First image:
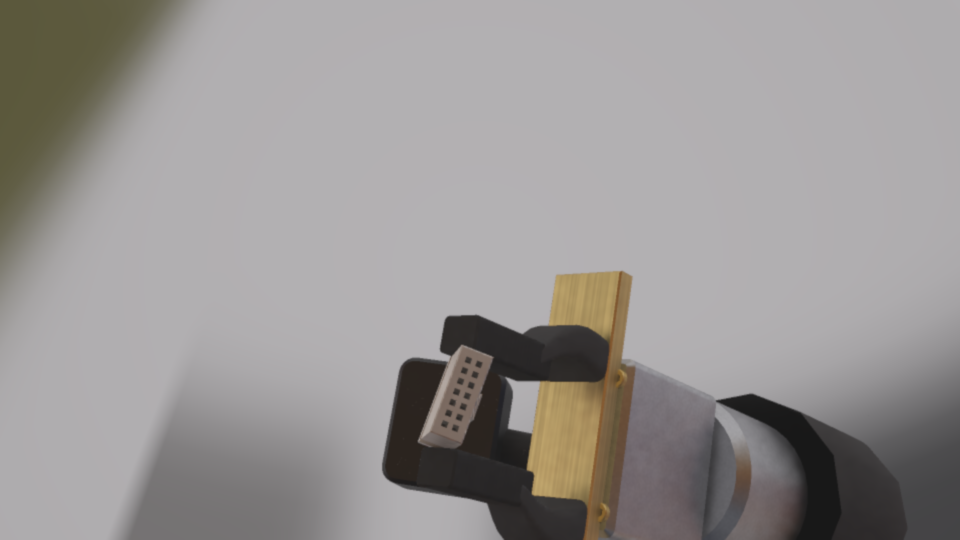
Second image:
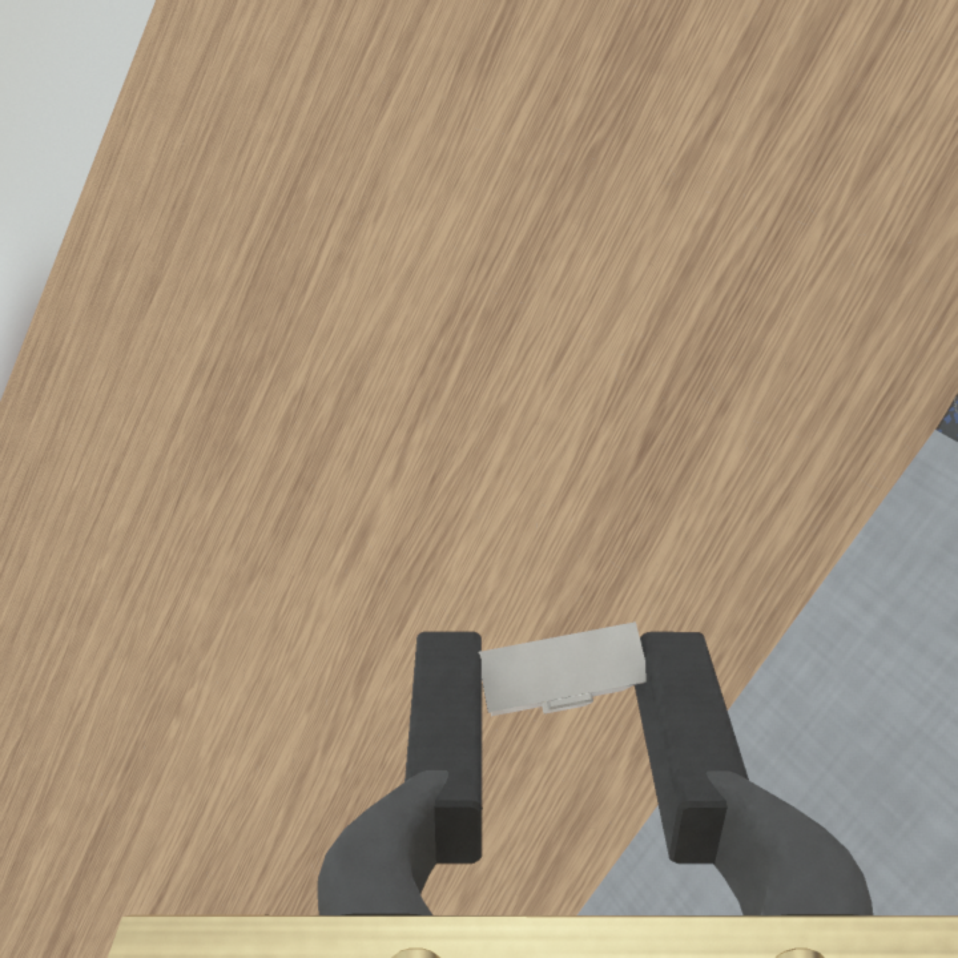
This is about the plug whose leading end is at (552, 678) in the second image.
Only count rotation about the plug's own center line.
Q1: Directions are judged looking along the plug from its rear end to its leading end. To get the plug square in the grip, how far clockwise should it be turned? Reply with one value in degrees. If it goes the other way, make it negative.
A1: +10.8
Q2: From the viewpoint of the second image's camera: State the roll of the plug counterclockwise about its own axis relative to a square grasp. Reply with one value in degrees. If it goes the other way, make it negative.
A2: +10.8
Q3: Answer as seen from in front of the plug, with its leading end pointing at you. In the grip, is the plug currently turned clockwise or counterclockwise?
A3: Clockwise
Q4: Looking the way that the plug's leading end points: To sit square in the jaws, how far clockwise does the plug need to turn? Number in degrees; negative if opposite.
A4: +10.8
